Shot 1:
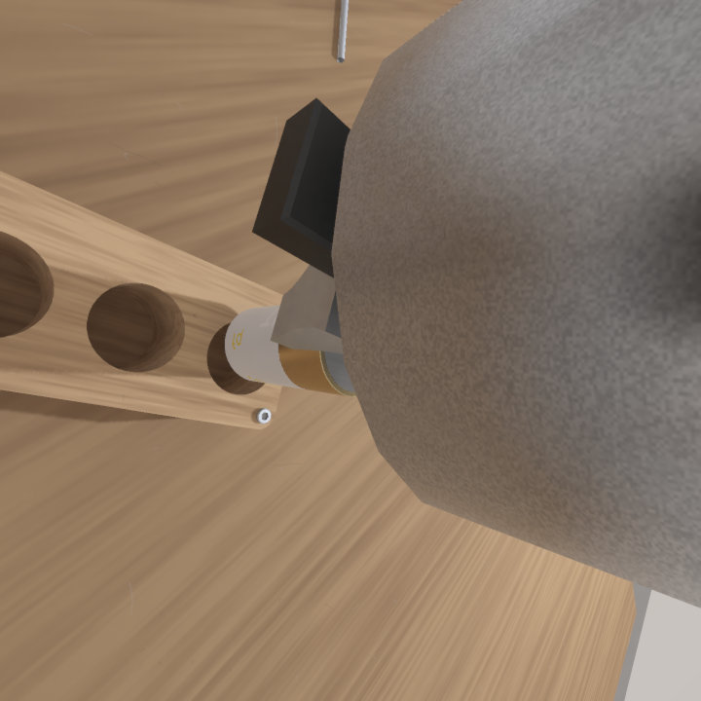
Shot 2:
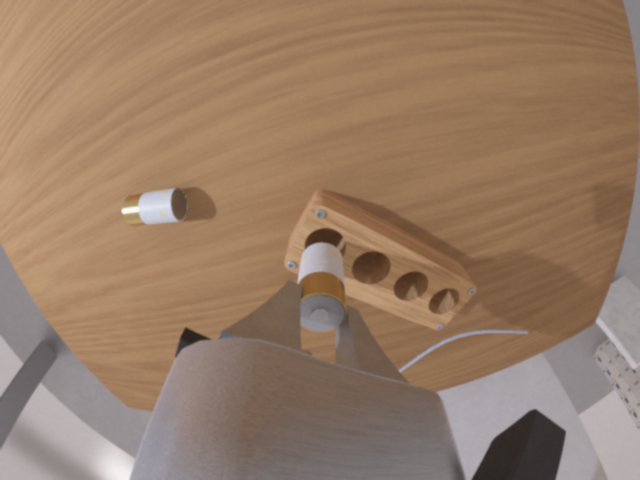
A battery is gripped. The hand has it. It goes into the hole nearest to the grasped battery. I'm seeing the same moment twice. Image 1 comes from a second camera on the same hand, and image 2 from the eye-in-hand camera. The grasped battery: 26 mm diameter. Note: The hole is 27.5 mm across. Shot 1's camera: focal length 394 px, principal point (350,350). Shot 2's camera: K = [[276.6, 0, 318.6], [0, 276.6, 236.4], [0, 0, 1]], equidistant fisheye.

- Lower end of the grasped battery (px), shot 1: (258,344)
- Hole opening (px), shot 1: (243,357)
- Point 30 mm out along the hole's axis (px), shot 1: (289,361)
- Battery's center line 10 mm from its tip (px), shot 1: (274,345)
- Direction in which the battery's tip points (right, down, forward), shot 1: [-0.69, -0.03, 0.72]
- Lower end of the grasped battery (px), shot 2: (322,260)
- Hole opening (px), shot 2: (325,247)
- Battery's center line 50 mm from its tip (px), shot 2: (319,314)
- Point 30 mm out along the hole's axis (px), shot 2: (325,273)
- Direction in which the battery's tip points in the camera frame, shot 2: [0.03, -0.45, 0.89]
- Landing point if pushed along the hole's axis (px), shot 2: (322,253)
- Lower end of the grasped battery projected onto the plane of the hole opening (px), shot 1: (246,344)
